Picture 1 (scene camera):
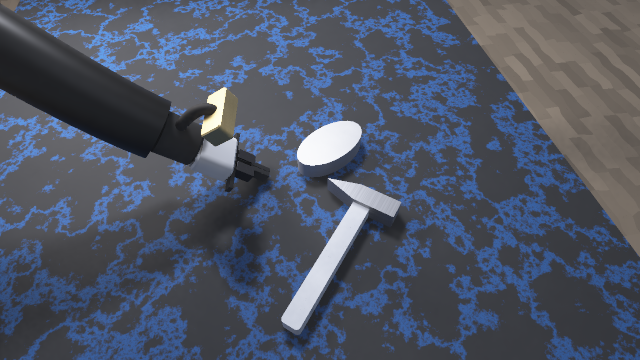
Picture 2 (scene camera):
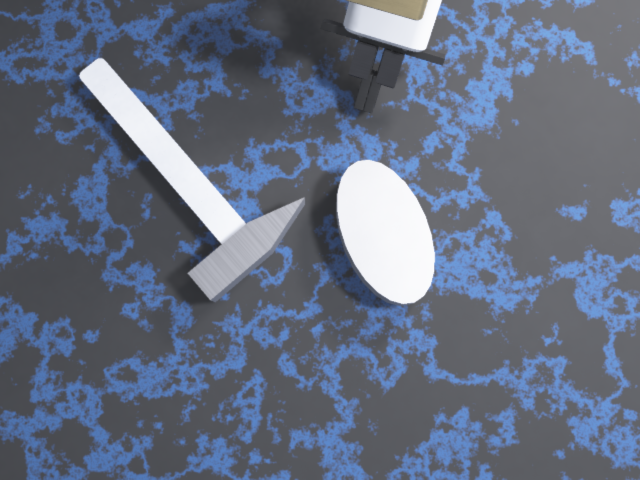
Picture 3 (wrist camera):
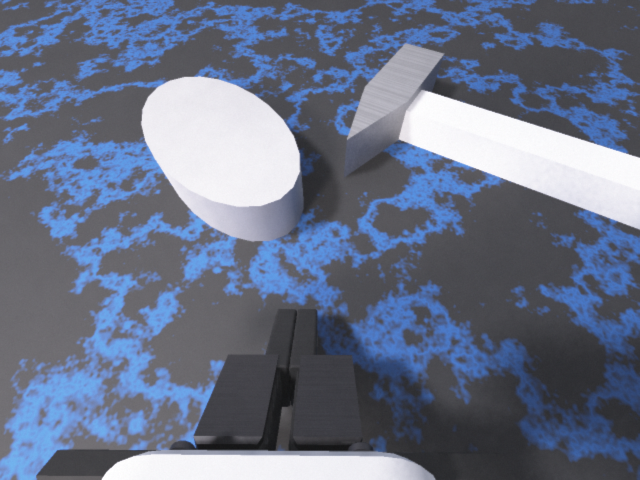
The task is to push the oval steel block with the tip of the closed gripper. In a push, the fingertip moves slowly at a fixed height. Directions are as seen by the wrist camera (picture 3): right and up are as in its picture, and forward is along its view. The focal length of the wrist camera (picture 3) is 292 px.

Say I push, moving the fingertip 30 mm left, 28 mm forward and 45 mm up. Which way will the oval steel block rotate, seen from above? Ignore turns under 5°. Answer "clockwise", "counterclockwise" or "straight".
straight

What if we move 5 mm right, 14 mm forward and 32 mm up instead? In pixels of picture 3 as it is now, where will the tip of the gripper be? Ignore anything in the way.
[311, 243]

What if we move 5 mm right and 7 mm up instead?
[311, 308]
